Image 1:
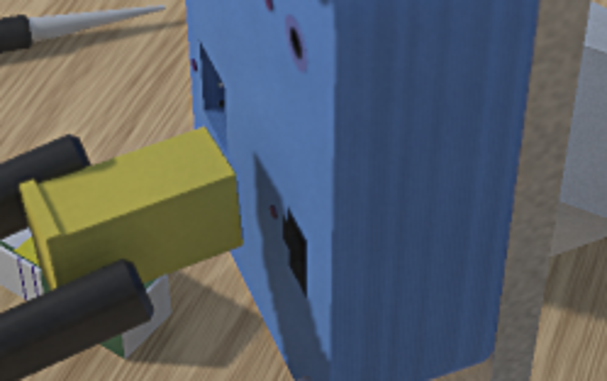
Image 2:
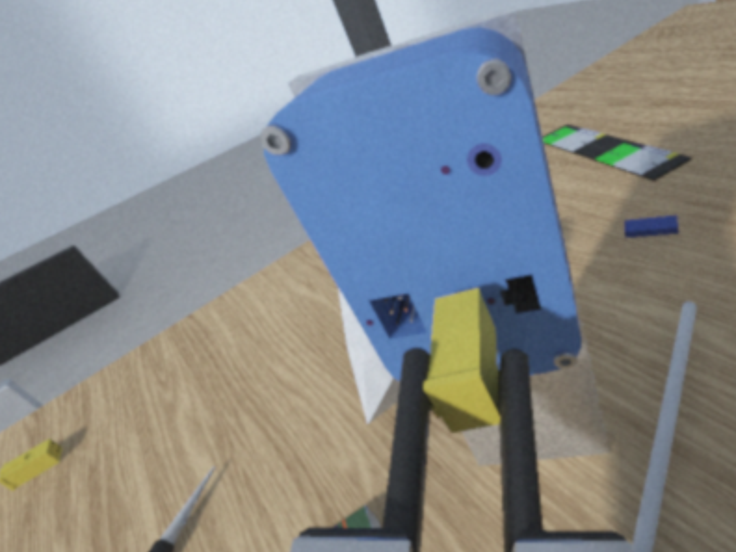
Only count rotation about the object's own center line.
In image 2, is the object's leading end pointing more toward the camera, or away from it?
Away
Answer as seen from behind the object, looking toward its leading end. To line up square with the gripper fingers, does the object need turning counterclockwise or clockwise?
Clockwise
